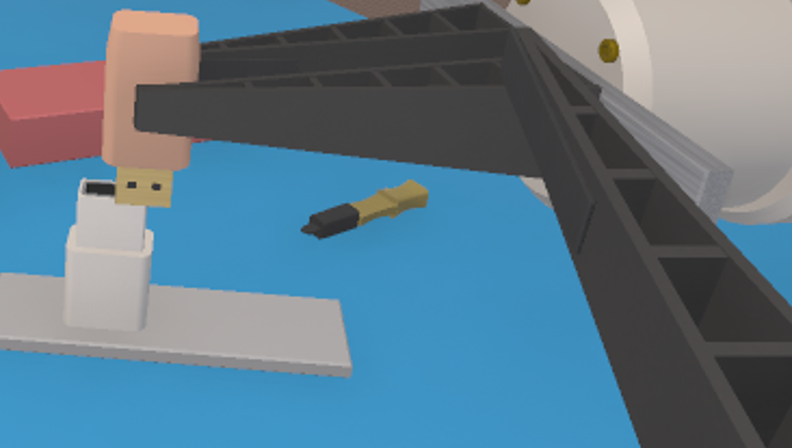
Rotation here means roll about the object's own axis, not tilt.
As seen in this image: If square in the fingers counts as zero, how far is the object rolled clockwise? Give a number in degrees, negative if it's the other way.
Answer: +13

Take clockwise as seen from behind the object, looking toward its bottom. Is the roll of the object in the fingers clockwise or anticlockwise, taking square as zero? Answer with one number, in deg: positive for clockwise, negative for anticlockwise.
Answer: +13
